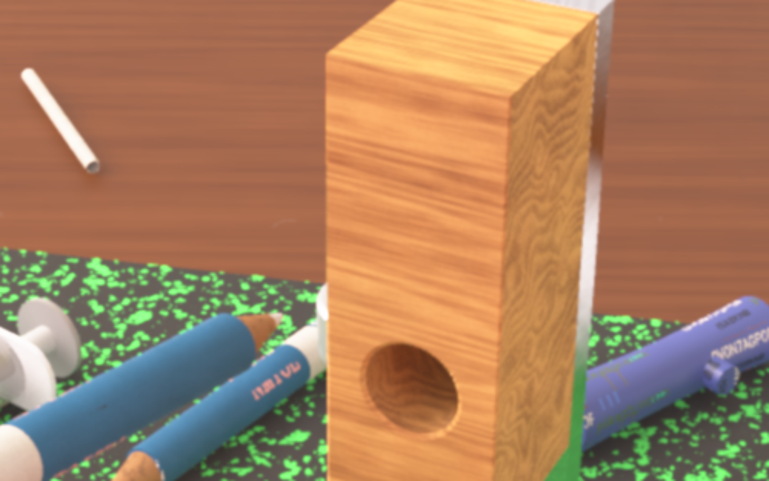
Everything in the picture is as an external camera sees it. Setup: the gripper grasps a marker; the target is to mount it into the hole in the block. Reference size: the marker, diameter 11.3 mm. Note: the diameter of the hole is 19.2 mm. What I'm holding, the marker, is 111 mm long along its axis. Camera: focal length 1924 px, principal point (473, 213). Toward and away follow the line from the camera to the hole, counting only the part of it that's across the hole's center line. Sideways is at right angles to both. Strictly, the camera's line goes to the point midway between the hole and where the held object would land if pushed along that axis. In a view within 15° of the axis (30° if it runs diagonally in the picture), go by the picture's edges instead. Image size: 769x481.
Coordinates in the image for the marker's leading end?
(281, 316)

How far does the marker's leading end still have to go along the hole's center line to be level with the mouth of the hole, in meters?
0.005 m

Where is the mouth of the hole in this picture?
(409, 391)

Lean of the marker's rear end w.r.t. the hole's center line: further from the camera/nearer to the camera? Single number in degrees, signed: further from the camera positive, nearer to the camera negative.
-1

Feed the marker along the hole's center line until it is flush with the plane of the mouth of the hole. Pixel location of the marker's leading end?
(295, 302)
